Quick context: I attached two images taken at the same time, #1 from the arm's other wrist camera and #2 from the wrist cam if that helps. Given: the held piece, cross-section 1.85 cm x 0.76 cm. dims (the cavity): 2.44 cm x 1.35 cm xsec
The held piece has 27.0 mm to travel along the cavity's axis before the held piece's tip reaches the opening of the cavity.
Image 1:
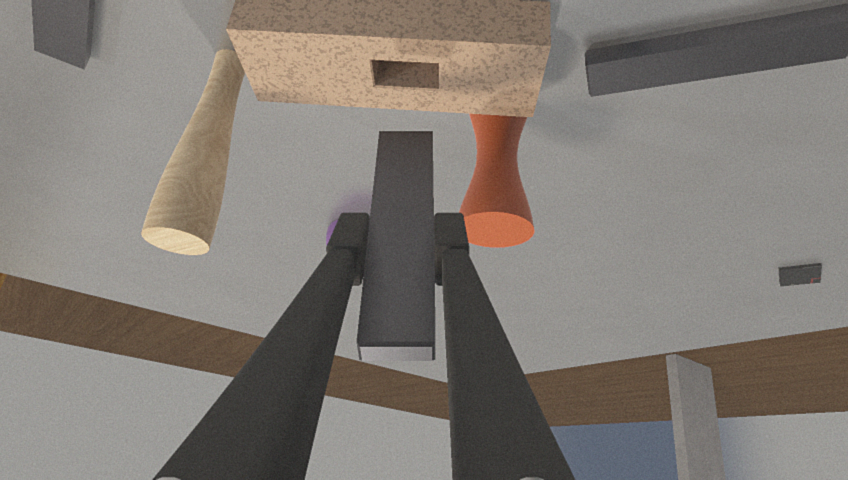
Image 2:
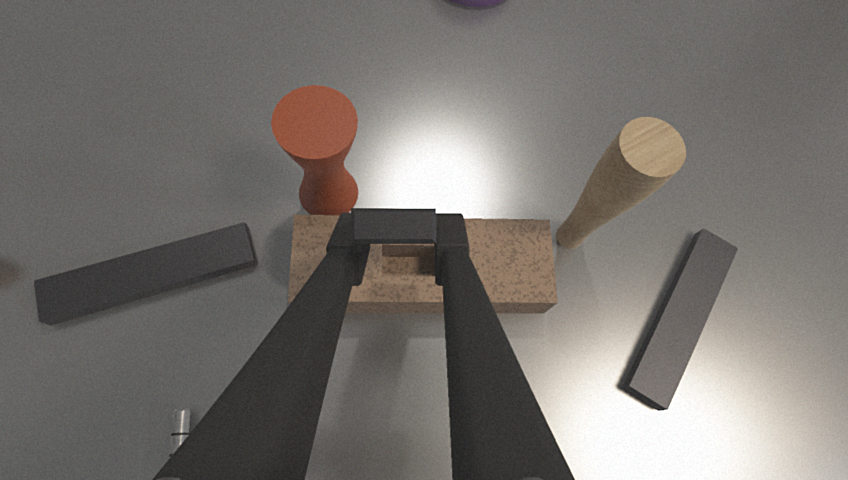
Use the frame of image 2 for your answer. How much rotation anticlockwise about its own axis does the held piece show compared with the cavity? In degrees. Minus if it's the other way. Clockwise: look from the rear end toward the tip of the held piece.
0
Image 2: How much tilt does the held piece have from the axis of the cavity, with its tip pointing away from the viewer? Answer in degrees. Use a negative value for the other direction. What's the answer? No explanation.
+20
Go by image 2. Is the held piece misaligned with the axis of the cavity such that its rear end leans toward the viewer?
Yes
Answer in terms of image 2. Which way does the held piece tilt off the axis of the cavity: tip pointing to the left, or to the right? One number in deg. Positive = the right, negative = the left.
+2
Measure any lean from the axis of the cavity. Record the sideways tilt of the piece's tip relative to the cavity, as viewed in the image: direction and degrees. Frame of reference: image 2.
Right, 2°
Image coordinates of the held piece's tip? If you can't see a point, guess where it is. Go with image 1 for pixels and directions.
[406, 138]
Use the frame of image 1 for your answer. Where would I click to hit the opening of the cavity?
[405, 75]
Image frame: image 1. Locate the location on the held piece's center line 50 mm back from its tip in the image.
[401, 239]
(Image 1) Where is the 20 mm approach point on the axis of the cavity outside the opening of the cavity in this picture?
[400, 119]
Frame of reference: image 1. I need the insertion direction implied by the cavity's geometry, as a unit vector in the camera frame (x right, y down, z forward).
[0.08, -0.90, 0.42]
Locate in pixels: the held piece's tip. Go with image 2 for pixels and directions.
[407, 233]
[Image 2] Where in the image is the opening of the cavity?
[411, 259]
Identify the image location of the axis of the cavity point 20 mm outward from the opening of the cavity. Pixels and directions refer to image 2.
[414, 243]
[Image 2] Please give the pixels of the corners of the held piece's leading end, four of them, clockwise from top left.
[385, 226], [429, 226], [429, 241], [385, 241]
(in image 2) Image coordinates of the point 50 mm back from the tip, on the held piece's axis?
[401, 230]
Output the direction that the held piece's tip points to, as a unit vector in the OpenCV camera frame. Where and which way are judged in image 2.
[0.00, 0.01, 1.00]
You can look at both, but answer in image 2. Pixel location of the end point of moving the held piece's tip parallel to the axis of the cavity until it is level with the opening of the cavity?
[404, 256]
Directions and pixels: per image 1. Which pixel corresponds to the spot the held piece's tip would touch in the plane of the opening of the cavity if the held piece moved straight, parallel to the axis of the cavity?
[413, 78]
